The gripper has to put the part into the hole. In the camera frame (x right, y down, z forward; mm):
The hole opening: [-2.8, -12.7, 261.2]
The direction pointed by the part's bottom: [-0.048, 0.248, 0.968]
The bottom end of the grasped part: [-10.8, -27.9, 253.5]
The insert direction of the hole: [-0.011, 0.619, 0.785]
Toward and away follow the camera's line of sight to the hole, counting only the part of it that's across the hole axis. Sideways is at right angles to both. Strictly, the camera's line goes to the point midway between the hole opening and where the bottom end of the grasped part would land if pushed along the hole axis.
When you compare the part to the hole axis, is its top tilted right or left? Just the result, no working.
right

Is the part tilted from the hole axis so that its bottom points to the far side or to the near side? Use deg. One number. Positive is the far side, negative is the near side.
23.9

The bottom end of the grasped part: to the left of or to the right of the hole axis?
left

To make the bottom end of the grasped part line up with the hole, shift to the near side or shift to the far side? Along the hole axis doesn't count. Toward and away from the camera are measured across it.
near side
